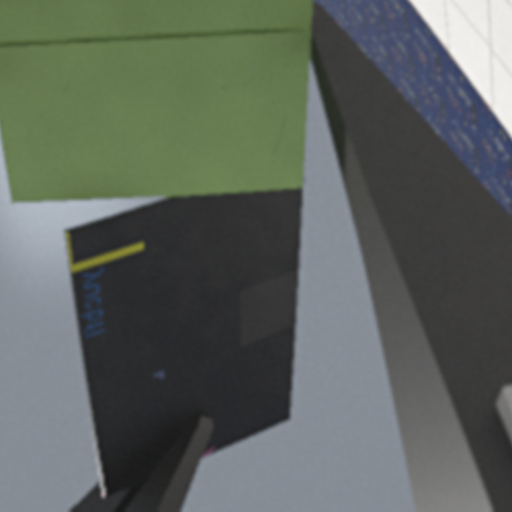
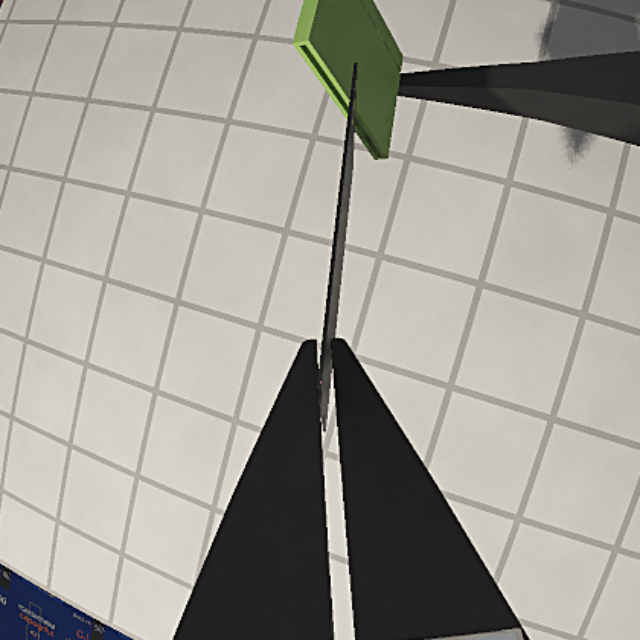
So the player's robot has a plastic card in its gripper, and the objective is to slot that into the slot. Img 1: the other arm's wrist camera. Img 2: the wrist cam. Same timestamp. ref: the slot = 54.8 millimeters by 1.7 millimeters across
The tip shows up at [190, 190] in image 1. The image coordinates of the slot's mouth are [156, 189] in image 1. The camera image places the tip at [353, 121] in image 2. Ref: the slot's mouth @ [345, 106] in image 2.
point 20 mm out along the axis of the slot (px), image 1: [161, 262]
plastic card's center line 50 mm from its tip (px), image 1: [196, 364]
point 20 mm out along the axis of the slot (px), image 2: [334, 164]
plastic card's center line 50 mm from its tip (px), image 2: [336, 277]
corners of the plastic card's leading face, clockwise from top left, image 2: [354, 65], [357, 65], [353, 167], [350, 167]
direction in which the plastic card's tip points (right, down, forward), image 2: [0.09, -0.96, 0.27]
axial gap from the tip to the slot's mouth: 0.8 mm
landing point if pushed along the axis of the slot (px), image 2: [354, 119]
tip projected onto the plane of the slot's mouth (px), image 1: [190, 187]
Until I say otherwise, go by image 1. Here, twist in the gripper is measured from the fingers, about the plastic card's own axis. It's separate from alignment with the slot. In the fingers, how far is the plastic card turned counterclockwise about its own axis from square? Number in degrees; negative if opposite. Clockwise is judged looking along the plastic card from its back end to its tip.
0
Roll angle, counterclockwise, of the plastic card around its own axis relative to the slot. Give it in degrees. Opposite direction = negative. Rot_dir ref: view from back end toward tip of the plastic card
-24
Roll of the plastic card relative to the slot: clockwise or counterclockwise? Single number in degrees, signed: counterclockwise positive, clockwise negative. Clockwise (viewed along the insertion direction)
-24
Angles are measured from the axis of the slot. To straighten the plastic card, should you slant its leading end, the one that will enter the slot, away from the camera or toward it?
toward
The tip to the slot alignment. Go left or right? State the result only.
left
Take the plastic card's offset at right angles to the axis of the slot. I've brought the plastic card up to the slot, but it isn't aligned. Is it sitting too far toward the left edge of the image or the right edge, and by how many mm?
The right edge, 6.7 mm
